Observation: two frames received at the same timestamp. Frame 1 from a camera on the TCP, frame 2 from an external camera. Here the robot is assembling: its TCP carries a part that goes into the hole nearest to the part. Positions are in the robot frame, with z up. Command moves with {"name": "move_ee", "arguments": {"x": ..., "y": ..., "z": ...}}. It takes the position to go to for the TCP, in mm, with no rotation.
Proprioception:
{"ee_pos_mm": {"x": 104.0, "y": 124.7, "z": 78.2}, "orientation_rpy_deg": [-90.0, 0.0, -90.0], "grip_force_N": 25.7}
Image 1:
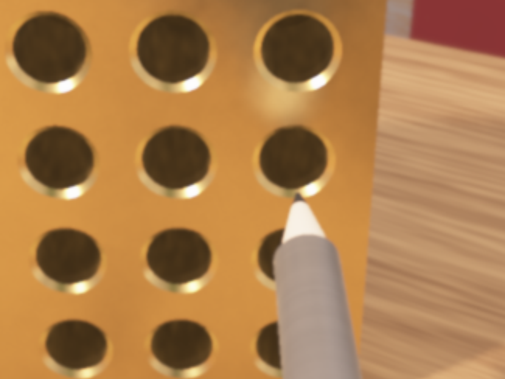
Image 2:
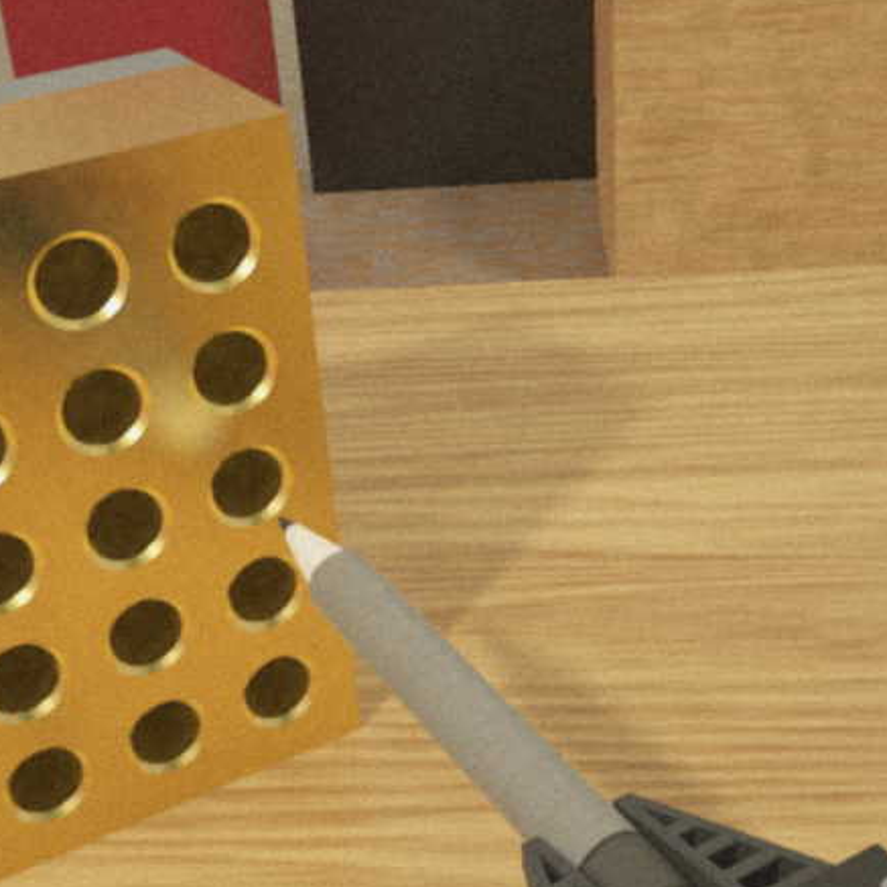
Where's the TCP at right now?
{"x": 104.0, "y": 124.7, "z": 78.2}
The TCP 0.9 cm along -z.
{"name": "move_ee", "arguments": {"x": 104.0, "y": 124.7, "z": 69.2}}
